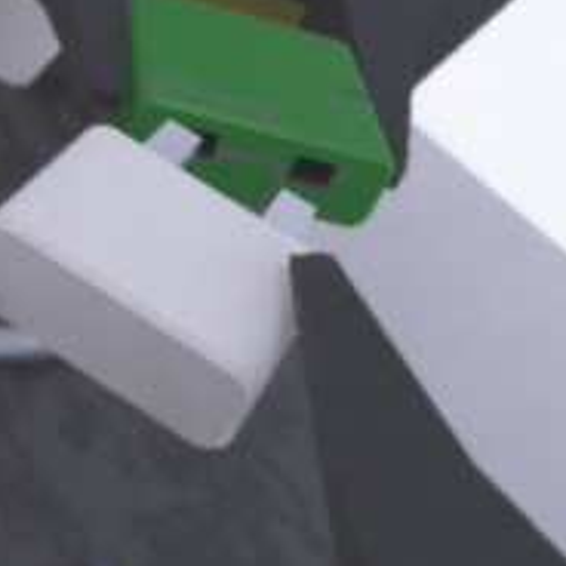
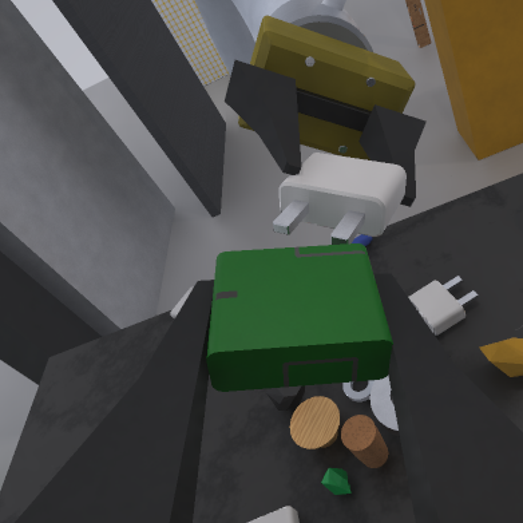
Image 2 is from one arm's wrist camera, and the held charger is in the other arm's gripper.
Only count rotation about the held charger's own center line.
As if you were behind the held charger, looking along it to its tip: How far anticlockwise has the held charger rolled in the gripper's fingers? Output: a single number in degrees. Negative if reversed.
-23
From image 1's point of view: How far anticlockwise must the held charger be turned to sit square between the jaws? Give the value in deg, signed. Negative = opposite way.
23
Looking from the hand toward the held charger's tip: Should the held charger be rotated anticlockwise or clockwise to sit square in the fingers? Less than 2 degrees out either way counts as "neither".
Anticlockwise
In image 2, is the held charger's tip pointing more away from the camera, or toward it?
Toward
